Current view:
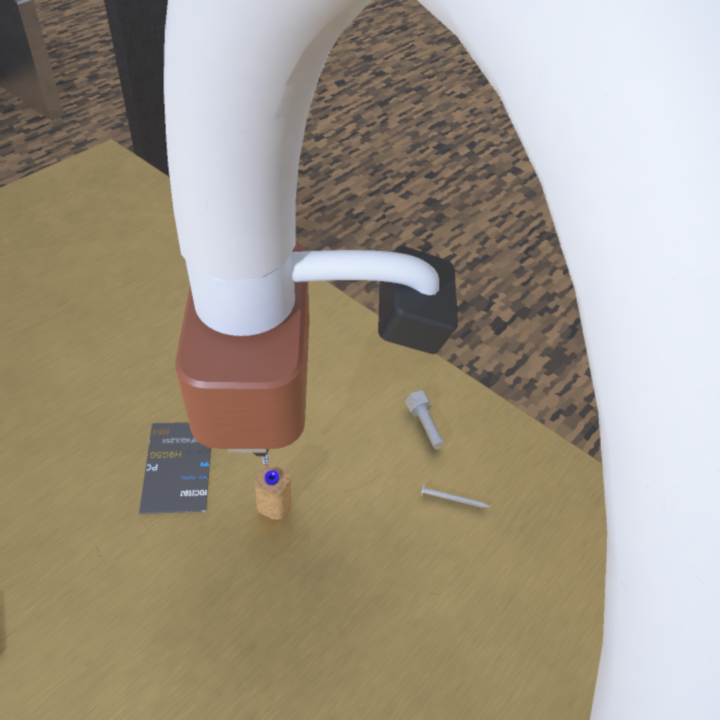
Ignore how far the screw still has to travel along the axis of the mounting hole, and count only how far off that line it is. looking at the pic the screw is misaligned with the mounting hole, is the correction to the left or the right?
to the right
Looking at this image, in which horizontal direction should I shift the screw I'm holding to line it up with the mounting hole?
To the right.
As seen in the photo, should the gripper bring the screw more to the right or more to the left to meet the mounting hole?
It should bring it more to the right.
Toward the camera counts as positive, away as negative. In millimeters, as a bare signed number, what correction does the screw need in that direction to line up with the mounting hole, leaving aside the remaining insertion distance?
4
